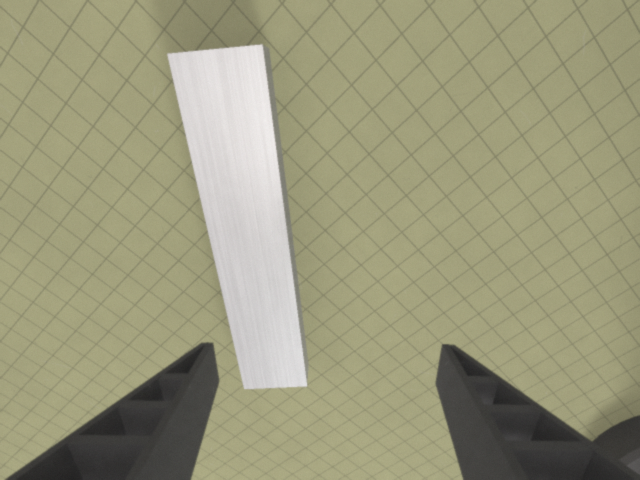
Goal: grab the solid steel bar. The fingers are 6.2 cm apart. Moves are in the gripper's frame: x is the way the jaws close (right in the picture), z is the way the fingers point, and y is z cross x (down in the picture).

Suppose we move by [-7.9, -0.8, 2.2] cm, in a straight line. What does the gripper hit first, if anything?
Nothing

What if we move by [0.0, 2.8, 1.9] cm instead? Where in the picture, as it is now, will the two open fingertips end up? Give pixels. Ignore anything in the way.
[240, 383] and [413, 385]

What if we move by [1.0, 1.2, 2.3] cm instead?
[268, 340] and [445, 341]
